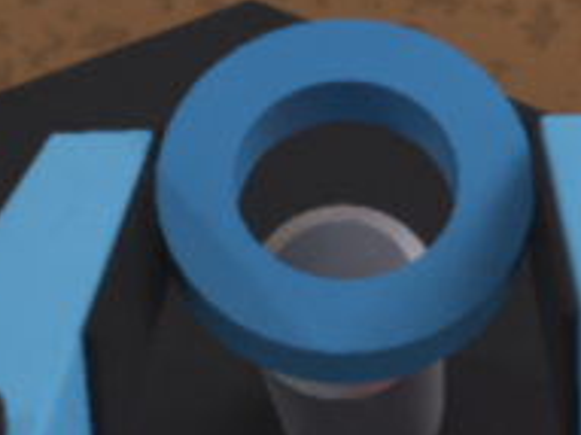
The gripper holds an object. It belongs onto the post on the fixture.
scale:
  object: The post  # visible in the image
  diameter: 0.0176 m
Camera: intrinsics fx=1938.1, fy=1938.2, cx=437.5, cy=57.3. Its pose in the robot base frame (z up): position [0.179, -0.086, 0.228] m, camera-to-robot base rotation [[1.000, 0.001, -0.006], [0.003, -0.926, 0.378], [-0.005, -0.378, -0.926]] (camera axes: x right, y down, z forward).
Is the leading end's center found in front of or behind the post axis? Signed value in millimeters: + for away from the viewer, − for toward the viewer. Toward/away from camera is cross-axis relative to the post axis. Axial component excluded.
3

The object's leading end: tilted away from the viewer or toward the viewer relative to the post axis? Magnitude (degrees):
Toward, 9°

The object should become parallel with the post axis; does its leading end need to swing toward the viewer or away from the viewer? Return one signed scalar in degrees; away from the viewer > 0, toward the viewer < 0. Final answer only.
9

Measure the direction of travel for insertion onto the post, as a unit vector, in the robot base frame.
[0.00, 0.00, -1.00]

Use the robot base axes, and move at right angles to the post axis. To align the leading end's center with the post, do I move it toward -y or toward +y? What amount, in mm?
-y, 3 mm

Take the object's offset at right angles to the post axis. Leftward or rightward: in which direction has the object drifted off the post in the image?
Rightward

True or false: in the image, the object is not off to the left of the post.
True

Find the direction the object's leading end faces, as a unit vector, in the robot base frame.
[-0.05, -0.17, -0.98]
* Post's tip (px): (340, 294)
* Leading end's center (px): (346, 215)
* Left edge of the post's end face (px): (263, 308)
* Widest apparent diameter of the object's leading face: 364 px
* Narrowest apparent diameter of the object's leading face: 323 px
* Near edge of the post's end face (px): (353, 369)
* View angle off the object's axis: 27°
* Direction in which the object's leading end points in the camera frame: [-0.04, 0.53, 0.85]
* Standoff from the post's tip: 13 mm
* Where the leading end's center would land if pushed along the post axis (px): (353, 258)
